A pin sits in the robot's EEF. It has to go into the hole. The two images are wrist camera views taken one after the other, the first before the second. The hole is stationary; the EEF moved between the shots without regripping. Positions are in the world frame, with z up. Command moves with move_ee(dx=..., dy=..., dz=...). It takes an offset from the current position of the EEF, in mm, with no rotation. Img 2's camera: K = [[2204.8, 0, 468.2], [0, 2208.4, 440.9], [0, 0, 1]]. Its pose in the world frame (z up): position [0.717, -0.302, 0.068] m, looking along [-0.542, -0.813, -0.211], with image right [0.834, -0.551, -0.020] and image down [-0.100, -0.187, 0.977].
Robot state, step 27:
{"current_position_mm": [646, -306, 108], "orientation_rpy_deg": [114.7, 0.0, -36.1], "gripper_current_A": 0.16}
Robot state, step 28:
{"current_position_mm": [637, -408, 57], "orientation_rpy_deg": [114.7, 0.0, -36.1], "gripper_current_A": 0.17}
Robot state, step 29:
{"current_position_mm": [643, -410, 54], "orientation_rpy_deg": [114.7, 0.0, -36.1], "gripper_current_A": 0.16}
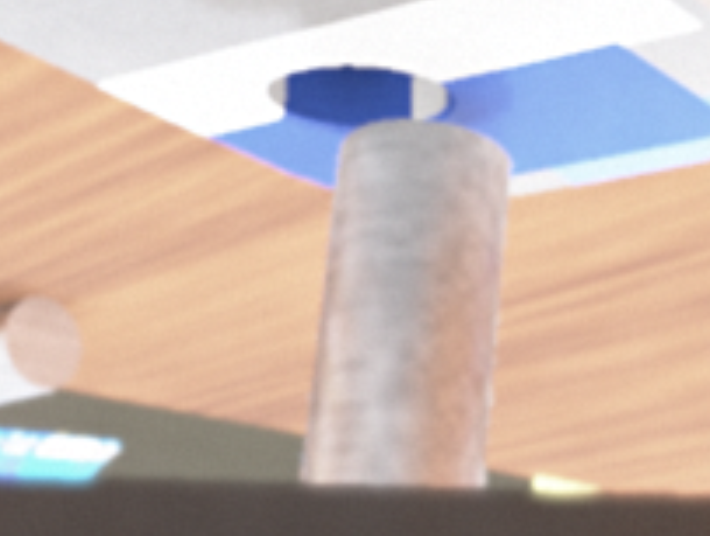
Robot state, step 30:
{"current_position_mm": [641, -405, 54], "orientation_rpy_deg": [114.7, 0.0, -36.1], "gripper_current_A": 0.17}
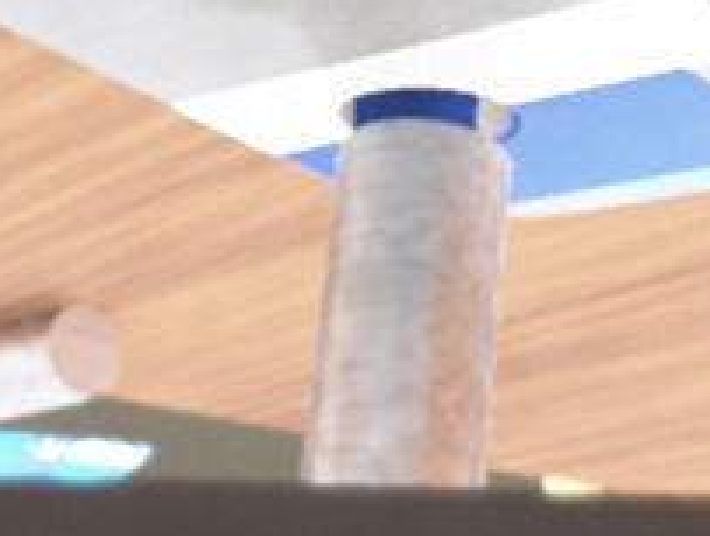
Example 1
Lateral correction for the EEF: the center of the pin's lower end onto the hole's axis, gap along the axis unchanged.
move_ee(dx=-1, dy=-2, dz=0)
